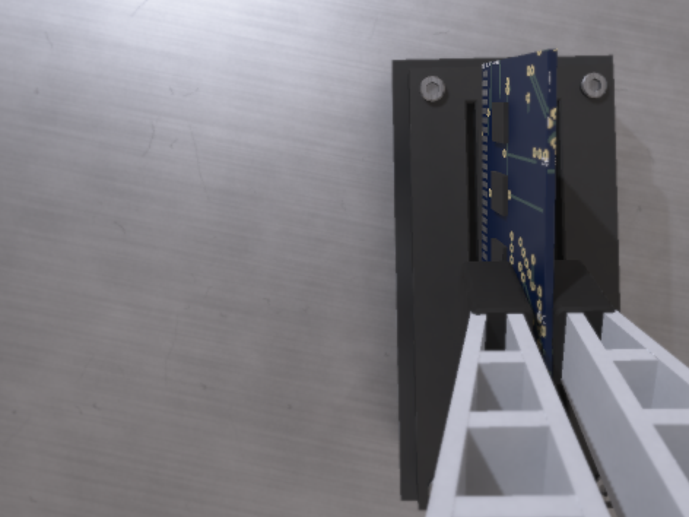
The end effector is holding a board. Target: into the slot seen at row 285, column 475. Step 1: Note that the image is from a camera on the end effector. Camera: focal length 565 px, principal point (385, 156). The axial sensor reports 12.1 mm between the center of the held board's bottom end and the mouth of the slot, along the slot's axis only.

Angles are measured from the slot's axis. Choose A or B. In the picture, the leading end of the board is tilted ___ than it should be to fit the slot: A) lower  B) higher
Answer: B
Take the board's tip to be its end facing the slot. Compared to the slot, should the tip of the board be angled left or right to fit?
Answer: Right.
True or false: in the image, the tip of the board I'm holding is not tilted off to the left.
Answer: False
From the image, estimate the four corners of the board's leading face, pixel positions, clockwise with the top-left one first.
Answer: (482, 74), (489, 74), (487, 444), (481, 445)
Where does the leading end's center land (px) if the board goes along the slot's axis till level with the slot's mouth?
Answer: (477, 257)
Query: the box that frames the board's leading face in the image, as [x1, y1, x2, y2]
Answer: [481, 74, 489, 445]
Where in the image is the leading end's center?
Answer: (485, 265)
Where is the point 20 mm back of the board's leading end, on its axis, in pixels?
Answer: (515, 295)
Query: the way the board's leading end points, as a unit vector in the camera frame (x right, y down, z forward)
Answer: [-0.12, -0.10, 0.99]
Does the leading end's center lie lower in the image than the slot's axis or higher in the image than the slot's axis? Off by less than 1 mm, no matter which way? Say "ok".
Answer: Higher
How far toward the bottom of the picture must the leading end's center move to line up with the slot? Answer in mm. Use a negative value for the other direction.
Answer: 7.0
